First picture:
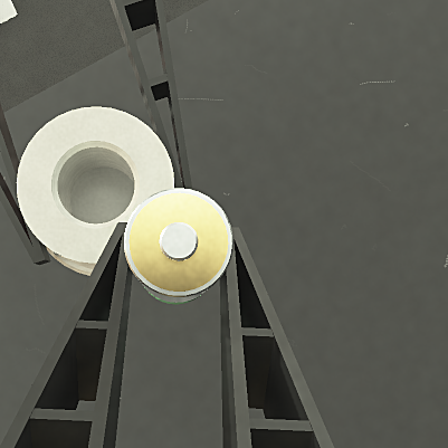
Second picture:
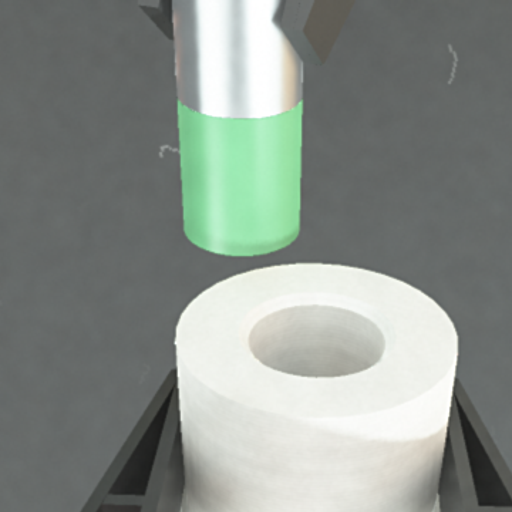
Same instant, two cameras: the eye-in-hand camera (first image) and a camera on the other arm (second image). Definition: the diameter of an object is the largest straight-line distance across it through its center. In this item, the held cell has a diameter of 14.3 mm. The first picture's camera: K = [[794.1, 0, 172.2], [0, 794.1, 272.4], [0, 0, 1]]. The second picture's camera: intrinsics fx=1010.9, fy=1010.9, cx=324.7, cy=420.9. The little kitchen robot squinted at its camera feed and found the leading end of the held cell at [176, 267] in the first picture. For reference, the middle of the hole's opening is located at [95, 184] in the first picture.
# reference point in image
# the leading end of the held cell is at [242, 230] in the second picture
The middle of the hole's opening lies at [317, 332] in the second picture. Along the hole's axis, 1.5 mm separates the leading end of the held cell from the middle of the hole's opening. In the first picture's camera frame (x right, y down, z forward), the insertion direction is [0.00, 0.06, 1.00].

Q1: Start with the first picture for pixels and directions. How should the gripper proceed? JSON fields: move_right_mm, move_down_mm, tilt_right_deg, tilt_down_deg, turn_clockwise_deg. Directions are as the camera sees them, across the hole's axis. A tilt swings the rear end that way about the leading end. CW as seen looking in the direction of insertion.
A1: {"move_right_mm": -15.7, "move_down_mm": -16.3, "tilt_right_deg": 0, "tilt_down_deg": 0, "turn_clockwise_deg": 0}

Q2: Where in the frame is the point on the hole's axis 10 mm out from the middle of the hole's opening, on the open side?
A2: [90, 175]

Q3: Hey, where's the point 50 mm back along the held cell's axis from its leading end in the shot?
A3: [178, 242]

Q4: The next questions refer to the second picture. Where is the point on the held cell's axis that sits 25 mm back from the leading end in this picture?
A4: [238, 24]

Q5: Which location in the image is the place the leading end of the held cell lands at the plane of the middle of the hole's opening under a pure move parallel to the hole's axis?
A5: [242, 241]

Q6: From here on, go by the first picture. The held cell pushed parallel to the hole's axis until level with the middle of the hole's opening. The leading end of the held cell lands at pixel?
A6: [175, 267]
